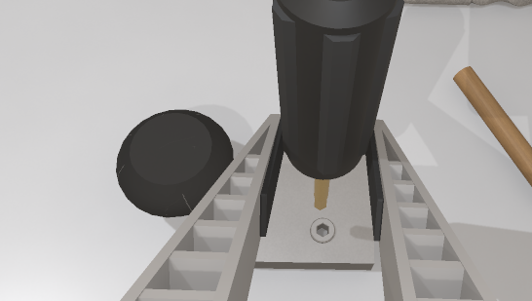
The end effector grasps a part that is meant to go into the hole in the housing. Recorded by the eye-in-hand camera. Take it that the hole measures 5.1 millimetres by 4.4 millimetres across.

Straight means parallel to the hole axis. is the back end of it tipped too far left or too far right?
left
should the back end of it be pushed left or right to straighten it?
right
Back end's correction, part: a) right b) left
a
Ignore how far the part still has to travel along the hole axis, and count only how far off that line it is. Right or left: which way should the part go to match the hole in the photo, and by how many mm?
Right, 2.6 mm
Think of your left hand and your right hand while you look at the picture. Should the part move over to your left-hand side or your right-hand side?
It should move over to the right-hand side.
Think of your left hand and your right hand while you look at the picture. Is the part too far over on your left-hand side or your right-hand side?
It's too far over on the left-hand side.
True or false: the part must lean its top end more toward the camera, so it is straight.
False
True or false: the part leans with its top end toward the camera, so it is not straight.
True
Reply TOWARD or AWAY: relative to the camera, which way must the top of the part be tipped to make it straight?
AWAY
